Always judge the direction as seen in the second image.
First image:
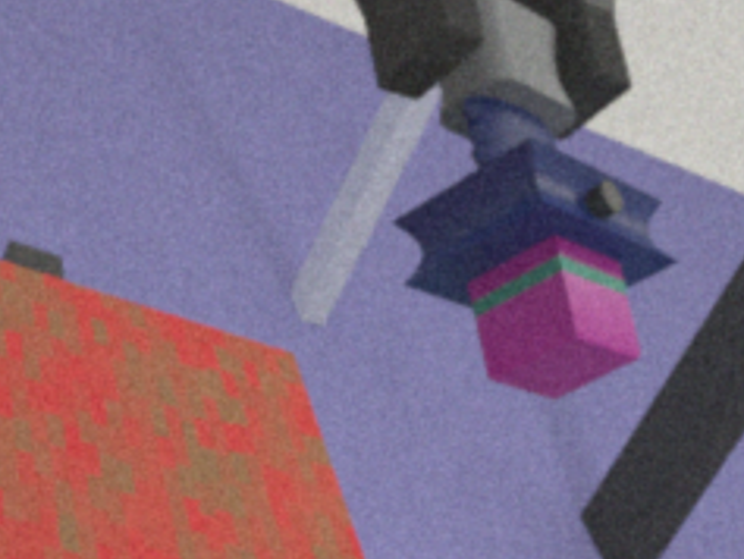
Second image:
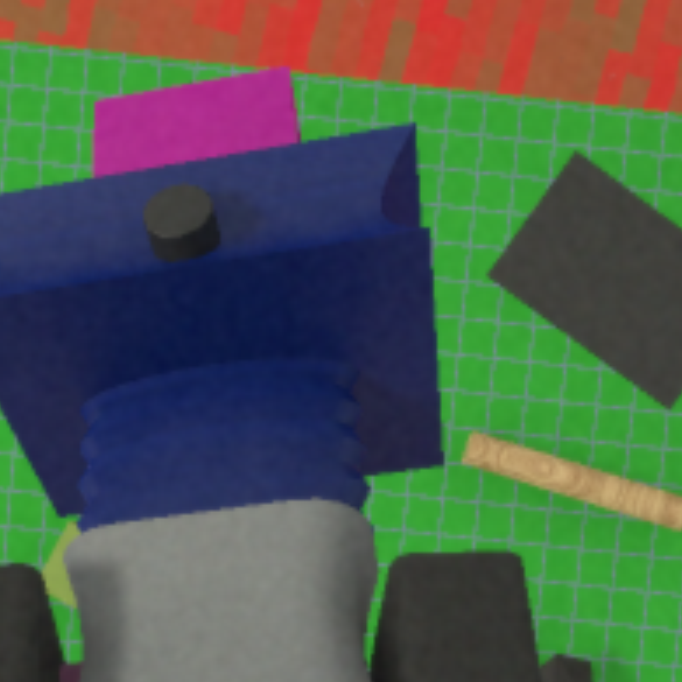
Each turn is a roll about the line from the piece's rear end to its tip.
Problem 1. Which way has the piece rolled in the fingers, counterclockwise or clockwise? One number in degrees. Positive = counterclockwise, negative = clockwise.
10.3
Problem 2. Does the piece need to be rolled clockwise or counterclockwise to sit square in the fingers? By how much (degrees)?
10.3° clockwise
